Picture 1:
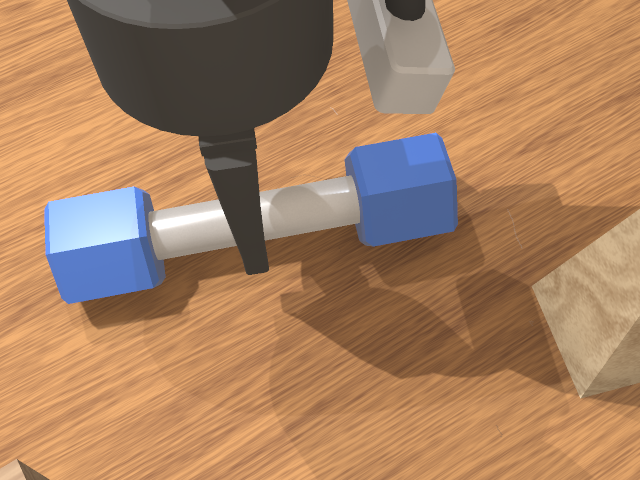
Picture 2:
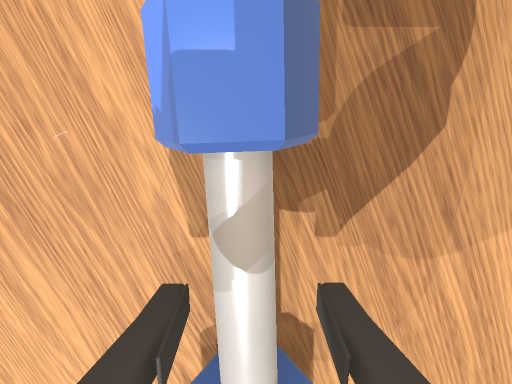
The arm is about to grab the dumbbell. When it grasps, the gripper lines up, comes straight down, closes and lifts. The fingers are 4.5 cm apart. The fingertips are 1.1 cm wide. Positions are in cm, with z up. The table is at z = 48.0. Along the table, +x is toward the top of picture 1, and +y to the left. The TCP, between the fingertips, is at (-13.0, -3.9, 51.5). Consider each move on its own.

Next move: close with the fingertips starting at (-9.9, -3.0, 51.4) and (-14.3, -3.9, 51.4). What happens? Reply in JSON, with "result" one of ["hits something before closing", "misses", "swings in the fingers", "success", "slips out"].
{"result": "slips out"}

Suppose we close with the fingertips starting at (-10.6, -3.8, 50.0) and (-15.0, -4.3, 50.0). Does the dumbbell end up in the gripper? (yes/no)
yes

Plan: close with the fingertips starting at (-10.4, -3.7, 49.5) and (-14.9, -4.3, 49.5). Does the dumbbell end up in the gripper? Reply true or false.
true

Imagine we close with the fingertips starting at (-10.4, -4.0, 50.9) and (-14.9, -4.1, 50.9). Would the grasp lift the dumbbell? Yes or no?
No

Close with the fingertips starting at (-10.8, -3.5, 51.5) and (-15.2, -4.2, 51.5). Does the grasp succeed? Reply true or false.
false

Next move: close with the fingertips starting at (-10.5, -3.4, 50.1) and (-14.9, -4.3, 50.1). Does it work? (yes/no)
yes
